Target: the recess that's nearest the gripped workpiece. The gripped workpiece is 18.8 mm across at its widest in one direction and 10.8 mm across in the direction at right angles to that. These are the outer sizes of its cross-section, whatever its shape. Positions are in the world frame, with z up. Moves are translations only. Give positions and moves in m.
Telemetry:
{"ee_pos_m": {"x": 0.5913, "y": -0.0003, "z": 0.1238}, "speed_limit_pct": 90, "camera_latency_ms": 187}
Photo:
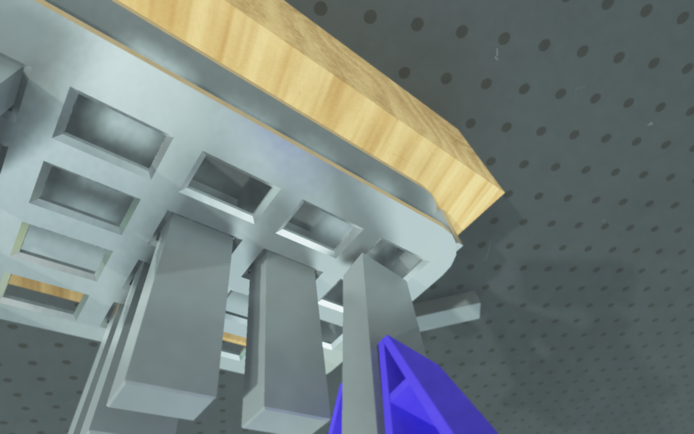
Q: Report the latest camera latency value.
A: 187 ms

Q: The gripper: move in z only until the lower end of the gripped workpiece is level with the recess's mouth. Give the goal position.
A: {"x": 0.5913, "y": -0.0003, "z": 0.1194}

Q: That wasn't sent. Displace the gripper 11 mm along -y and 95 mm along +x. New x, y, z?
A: {"x": 0.6863, "y": -0.0113, "z": 0.1238}
